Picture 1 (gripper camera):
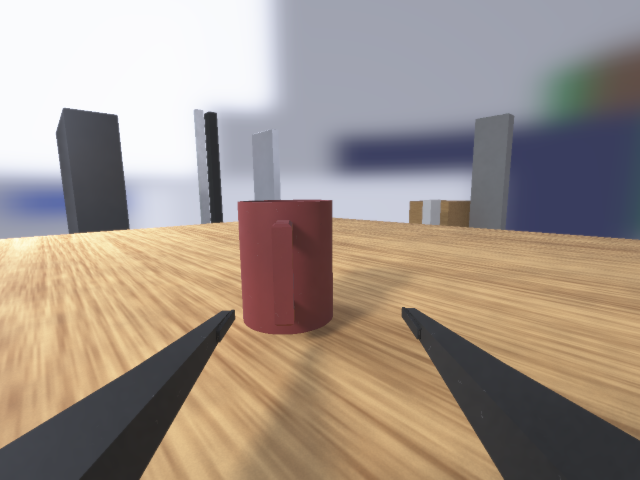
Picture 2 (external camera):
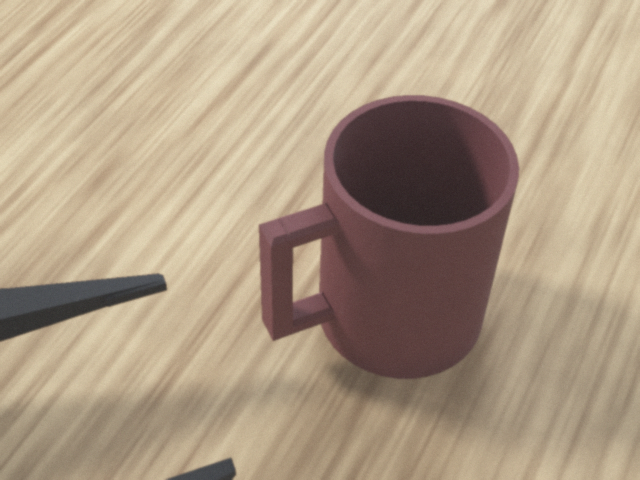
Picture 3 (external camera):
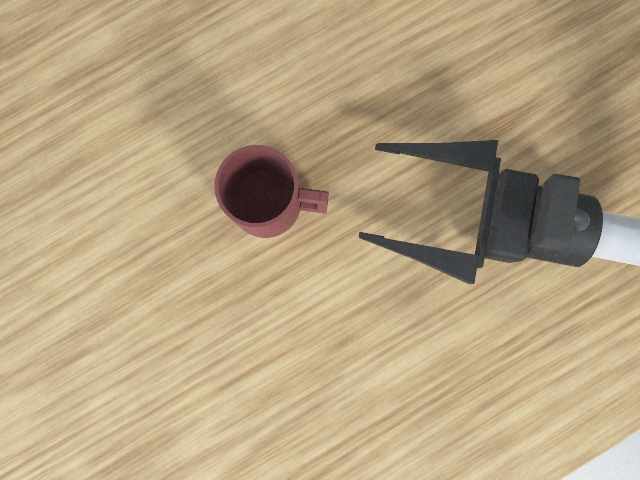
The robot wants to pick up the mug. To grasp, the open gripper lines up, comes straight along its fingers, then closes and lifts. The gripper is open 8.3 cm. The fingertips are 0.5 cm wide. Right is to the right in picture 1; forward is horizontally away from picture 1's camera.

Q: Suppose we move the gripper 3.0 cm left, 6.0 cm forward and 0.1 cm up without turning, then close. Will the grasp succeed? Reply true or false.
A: true

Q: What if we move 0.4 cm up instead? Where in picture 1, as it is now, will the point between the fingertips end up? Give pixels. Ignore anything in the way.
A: (318, 305)

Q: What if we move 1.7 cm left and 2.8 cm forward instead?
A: (289, 295)

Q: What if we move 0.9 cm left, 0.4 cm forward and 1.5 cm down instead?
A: (302, 338)

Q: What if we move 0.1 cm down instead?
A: (318, 315)
